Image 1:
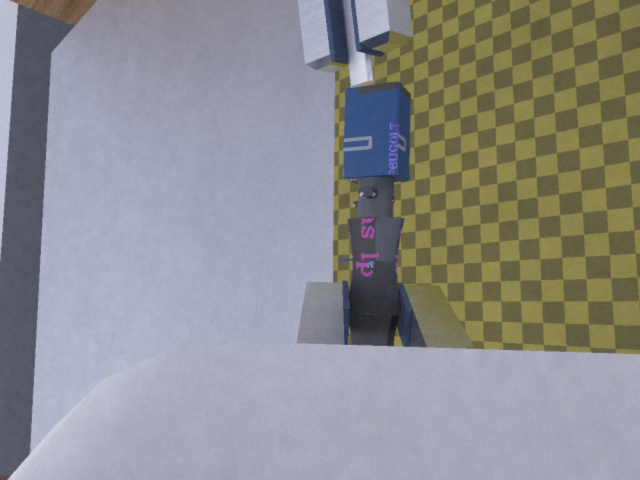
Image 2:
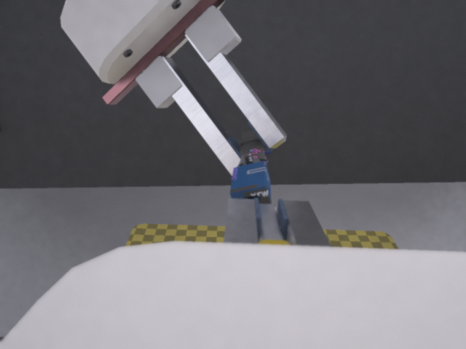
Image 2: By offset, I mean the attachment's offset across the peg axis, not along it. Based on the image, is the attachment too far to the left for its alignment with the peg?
Yes
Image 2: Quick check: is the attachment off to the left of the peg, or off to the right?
It's off to the left.
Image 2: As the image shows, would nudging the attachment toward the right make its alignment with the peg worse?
No
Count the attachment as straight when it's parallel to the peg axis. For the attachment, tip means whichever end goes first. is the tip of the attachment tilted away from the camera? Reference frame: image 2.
yes
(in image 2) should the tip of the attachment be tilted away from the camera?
no
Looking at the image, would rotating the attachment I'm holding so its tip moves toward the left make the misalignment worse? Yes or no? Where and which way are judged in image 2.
Yes
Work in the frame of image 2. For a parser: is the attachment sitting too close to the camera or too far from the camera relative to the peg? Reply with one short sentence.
It is too close to the camera.
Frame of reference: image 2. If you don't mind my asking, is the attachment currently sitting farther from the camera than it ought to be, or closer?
closer
